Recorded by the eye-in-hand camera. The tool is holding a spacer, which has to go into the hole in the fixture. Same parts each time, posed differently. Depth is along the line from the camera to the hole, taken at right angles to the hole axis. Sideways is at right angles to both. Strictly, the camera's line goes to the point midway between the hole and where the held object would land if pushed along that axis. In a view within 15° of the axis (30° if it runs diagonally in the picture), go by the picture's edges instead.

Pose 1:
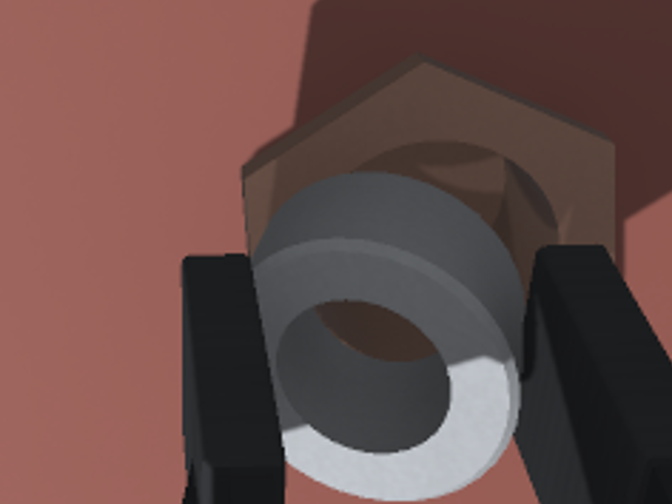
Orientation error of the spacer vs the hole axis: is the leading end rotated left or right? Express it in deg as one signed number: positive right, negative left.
20
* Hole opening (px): (432,257)

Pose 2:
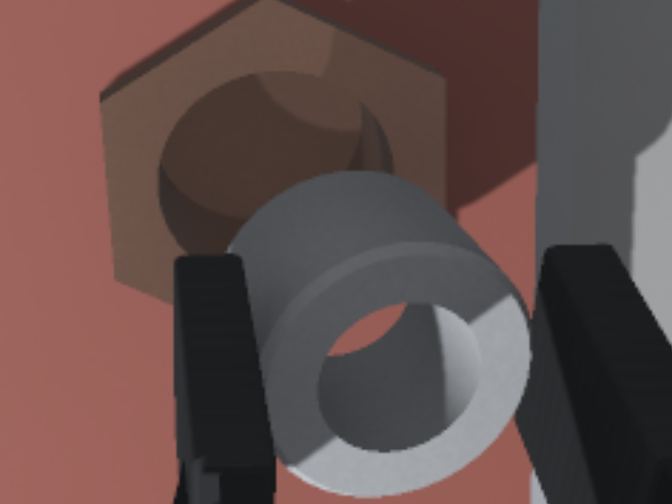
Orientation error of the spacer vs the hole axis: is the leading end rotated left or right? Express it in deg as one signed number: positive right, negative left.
-9
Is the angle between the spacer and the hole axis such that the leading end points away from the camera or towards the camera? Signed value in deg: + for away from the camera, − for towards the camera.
-5
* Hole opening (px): (275,182)

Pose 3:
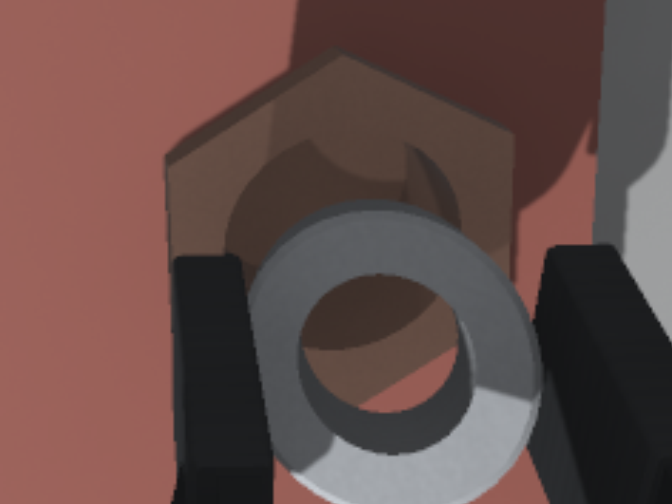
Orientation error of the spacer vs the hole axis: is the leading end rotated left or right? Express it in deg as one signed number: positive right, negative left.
3
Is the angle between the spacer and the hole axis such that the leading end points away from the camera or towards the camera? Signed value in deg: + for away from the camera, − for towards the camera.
28
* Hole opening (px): (343,243)

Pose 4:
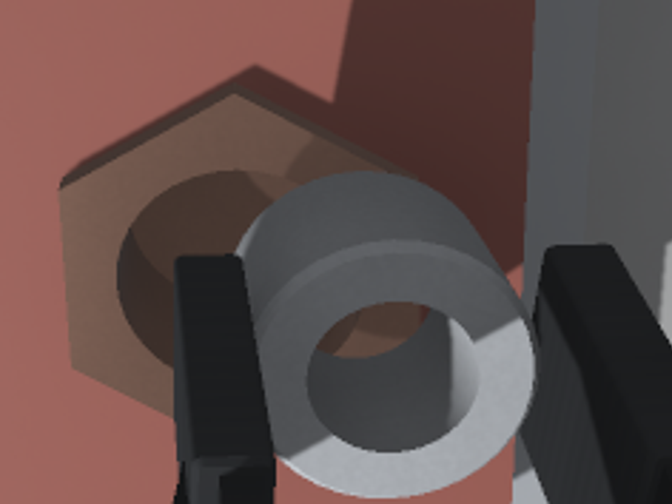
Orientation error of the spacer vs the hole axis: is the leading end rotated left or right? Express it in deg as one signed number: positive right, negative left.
-5
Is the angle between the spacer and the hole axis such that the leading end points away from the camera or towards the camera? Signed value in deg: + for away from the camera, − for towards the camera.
1
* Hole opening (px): (239,282)

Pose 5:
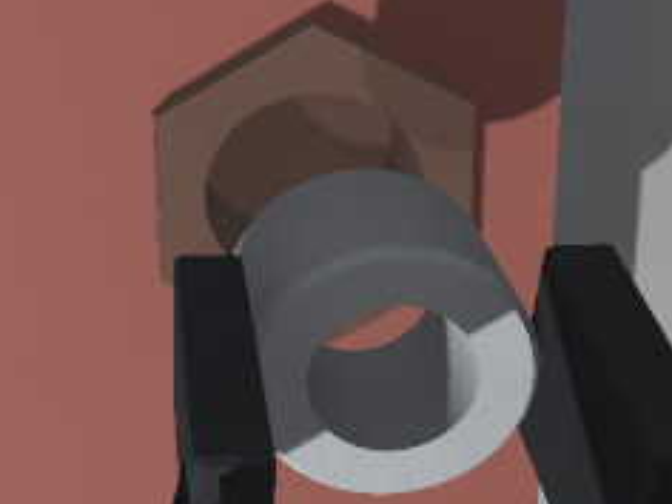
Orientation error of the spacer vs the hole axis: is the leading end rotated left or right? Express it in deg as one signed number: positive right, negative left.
0
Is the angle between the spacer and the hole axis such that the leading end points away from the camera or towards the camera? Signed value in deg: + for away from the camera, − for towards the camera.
-2
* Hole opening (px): (314,195)

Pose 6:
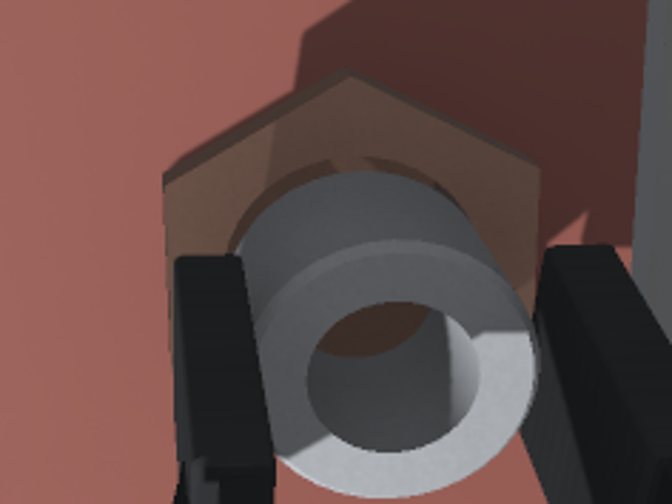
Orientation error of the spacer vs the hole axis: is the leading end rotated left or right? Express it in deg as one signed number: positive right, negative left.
0
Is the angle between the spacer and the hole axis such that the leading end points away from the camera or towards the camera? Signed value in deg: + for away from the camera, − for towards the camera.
0
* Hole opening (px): (351,274)

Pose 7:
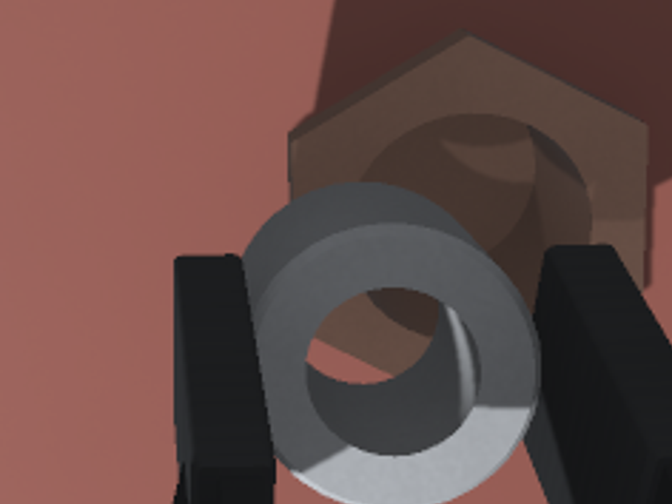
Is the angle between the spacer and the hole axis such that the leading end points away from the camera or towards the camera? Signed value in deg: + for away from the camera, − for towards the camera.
7
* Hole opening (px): (468,229)

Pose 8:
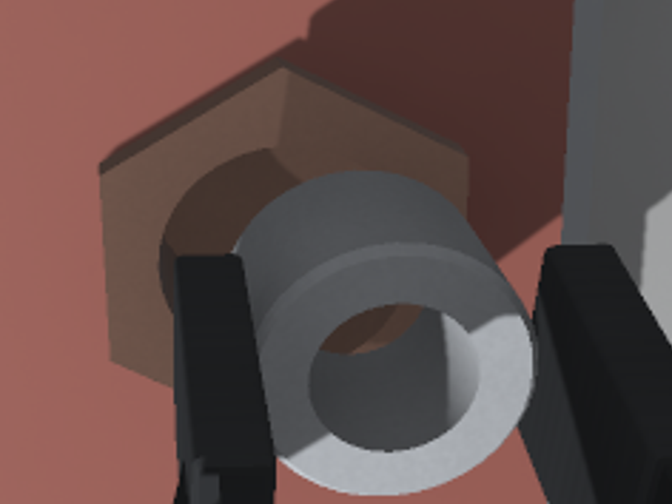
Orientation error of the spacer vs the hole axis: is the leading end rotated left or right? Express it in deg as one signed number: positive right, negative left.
-1
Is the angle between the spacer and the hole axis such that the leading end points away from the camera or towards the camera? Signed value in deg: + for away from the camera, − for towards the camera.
-1
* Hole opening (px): (284,262)
